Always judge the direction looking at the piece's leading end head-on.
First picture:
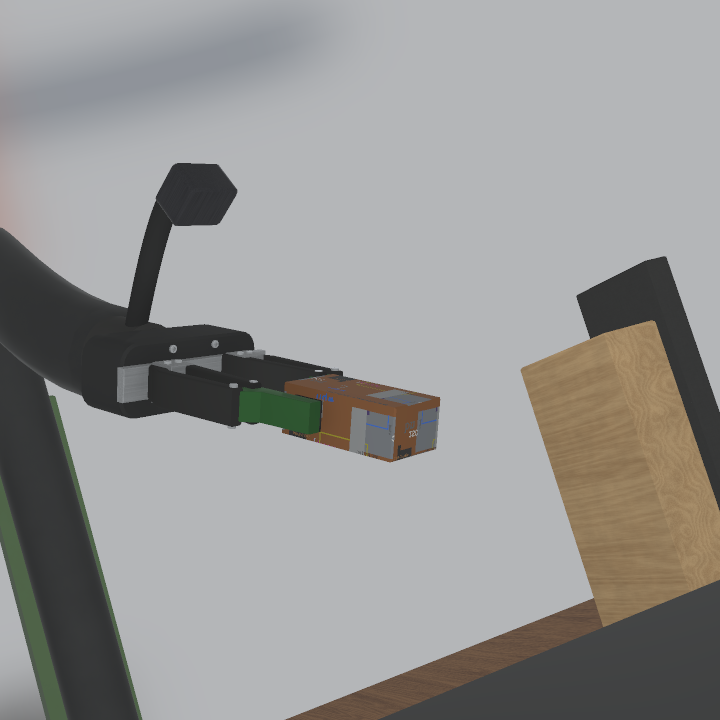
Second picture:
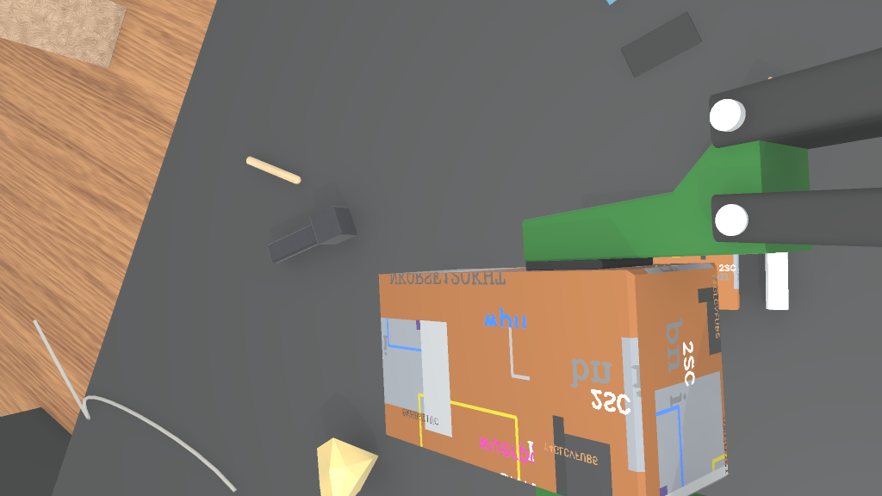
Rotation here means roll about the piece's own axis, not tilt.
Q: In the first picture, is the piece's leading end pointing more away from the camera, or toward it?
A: Toward
